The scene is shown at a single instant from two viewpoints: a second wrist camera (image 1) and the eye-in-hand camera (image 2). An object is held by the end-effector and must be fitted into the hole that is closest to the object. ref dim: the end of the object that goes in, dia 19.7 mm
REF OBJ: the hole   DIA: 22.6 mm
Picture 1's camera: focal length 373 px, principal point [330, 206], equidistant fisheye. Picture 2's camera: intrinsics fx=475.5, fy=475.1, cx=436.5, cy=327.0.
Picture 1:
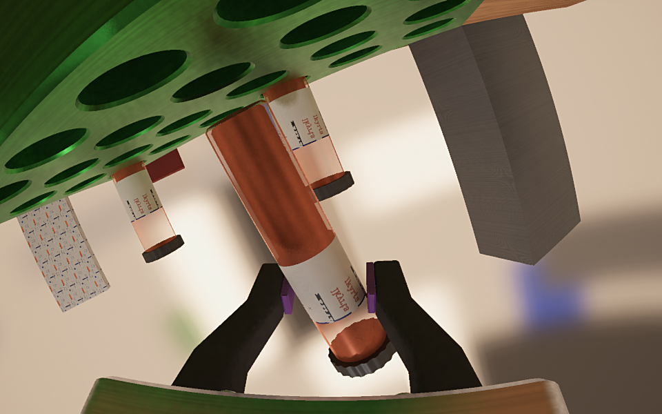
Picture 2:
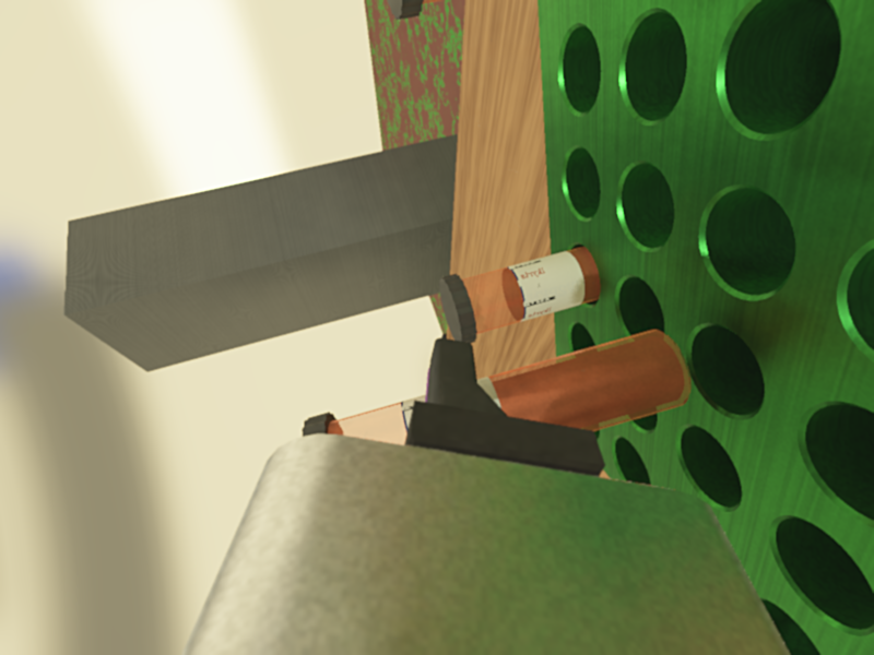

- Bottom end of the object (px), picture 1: [234, 114]
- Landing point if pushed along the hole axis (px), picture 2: [701, 355]
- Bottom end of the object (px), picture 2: [668, 366]
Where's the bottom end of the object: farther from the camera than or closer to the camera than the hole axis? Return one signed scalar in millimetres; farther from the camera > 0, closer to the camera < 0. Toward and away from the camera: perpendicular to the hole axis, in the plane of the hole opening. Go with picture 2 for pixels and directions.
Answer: 4.4
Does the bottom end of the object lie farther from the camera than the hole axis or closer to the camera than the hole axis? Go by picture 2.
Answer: Farther
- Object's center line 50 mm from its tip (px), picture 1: [314, 261]
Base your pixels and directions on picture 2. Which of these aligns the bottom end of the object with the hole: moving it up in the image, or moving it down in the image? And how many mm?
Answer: Down, 4.9 mm
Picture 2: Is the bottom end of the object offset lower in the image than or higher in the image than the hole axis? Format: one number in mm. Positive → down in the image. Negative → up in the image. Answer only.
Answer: -4.9
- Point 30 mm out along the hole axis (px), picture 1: [255, 185]
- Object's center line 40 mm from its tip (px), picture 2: [516, 410]
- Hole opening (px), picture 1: [212, 83]
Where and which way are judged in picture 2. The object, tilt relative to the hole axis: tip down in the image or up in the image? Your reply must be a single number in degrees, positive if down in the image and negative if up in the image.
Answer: 1.6
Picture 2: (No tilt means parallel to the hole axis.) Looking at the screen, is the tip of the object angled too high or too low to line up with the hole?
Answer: Too low
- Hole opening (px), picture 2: [721, 371]
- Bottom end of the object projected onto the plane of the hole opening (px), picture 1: [222, 84]
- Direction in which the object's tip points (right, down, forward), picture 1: [-0.44, -0.86, -0.28]
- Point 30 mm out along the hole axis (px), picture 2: [609, 407]
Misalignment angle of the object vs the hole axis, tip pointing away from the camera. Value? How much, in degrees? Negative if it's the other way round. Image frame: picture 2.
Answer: -6.0
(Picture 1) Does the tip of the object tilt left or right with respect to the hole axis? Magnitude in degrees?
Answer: Left, 5.0°
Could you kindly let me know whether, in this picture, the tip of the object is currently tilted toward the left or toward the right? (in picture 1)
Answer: The tip is tilted toward the left.
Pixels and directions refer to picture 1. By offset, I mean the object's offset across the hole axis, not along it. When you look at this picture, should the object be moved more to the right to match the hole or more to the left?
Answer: left
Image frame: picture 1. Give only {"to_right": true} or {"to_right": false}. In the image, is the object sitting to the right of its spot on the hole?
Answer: {"to_right": true}
